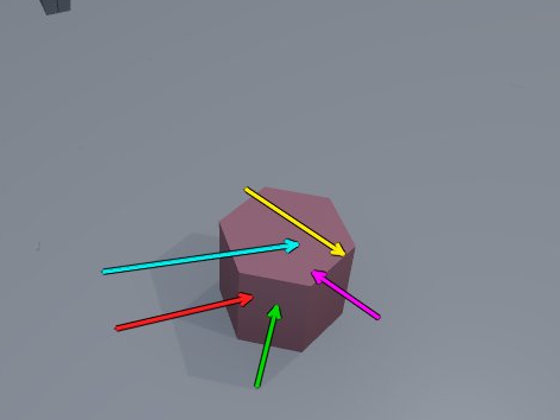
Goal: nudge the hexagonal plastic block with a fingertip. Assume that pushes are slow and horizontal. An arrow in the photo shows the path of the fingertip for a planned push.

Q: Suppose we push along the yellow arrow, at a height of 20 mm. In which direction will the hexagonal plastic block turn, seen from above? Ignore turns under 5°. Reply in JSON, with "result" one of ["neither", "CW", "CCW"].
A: {"result": "CW"}
